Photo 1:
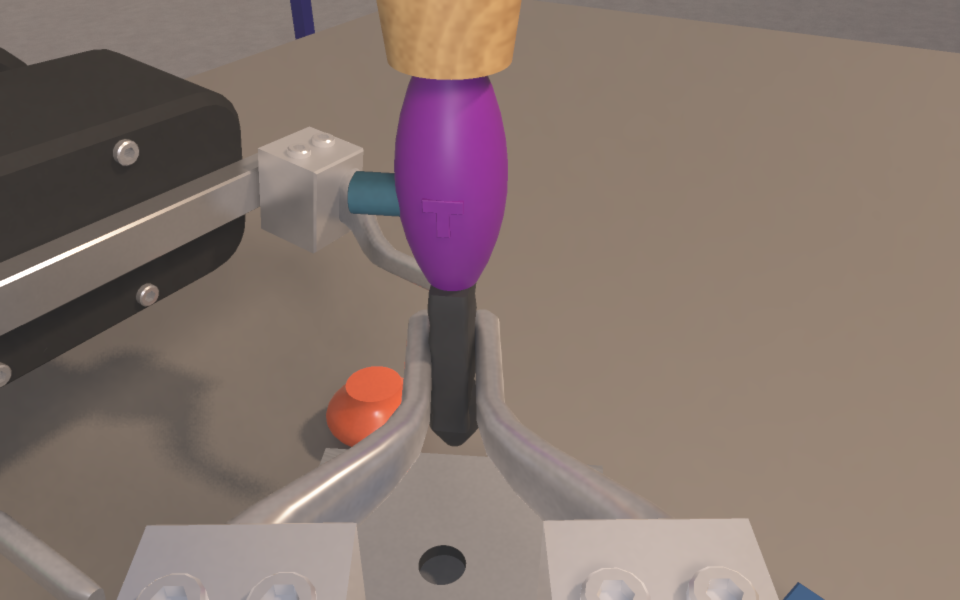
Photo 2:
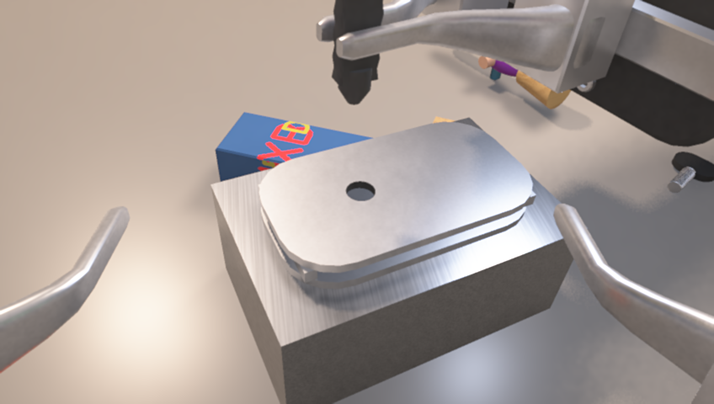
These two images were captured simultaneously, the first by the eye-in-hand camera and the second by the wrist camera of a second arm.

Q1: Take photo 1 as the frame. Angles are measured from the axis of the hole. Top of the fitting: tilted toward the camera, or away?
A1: Toward

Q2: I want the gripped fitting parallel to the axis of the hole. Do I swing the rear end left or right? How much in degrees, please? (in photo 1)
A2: Left, 1.3°

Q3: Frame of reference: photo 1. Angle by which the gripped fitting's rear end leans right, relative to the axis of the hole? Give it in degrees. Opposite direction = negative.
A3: 1.3

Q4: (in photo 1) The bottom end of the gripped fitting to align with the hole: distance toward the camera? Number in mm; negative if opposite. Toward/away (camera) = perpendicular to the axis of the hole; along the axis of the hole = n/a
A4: 1.4

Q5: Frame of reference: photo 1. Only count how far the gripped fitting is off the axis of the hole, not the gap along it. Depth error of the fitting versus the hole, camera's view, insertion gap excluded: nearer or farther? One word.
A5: farther
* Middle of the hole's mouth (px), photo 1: [442, 564]
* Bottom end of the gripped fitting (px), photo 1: [454, 438]
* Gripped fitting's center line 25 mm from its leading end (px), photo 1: [452, 288]
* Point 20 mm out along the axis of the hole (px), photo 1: [436, 471]
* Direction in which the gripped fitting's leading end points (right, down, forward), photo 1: [-0.01, 0.82, 0.57]
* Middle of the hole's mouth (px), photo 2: [360, 191]
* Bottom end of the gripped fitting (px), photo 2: [353, 101]
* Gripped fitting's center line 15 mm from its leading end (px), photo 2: [357, 35]
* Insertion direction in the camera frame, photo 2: [-0.05, 0.73, 0.68]
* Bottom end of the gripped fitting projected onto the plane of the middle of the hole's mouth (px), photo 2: [349, 186]
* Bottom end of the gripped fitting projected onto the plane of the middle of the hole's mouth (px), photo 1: [460, 555]
